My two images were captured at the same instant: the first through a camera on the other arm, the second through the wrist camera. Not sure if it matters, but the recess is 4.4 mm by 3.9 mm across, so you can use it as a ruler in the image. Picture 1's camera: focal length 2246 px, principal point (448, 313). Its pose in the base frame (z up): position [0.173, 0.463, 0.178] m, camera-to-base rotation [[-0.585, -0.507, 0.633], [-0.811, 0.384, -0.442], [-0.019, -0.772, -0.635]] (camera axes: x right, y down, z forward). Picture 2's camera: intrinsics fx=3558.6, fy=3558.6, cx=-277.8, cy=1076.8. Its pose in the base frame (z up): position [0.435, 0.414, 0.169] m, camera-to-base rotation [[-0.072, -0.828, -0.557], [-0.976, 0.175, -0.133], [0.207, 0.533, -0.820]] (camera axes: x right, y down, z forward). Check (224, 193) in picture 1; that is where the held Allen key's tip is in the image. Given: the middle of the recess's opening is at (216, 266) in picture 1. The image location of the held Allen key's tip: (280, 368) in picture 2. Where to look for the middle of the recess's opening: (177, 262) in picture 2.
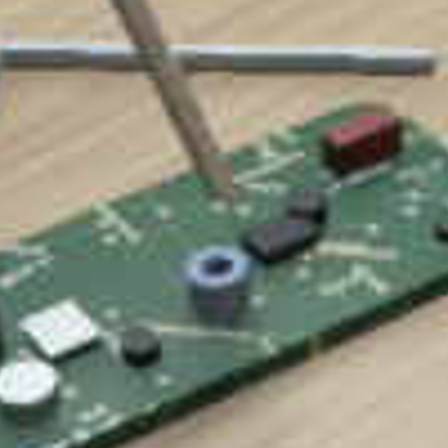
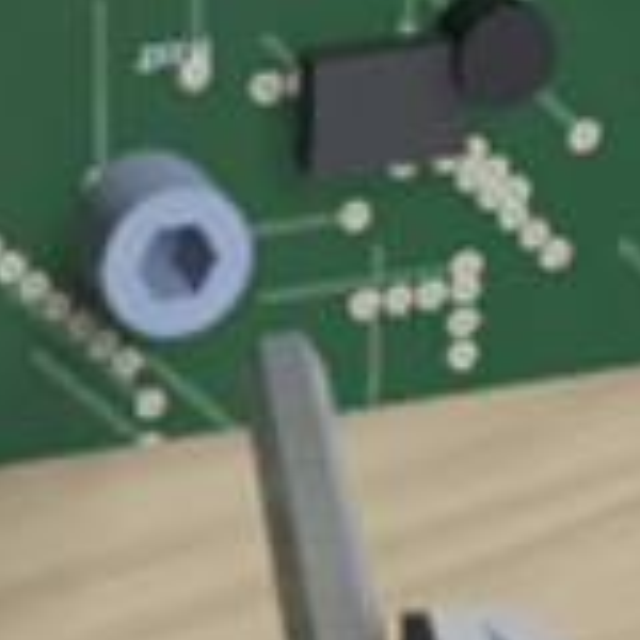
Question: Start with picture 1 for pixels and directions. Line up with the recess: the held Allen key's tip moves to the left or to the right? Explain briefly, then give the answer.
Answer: Tip at (224, 193), recess at (216, 266)
Gap along the axis ≈ 11.3 mm
Pushed straight in, it lands at (231, 267)
Its miss has a component of 15.3 px to the right
Scale that way ≈ 8.15 px/mm
Offset = 15.3 / 8.15 = 1.9 mm
Answer: Left
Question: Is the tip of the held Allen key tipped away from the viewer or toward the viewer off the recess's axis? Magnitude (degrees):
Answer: Away, 3°
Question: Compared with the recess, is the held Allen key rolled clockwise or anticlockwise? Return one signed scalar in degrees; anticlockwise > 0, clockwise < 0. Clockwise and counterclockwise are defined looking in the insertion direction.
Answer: 0
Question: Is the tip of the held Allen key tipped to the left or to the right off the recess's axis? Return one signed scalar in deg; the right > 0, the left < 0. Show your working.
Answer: Tip at (224, 193)
20 mm back along its center line: (162, 68)
If it were straight, that would be at (210, 53)
The difference has a component of 48.8 px to the left
At about 8.81 px/mm, that's 48.8 / 8.81 = 5.5 mm
Its back end leans asin(5.5 / 20) = 16° that way, so its tip points to the right
Answer: 16
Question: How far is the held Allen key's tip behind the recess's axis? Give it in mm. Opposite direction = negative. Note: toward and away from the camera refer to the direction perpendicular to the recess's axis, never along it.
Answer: -0.5
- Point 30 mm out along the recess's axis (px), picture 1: (194, 61)
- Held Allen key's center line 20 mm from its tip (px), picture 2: (311, 519)
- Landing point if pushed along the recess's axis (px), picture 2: (204, 284)
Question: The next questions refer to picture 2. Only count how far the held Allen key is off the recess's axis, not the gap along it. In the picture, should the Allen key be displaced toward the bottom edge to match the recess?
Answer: No
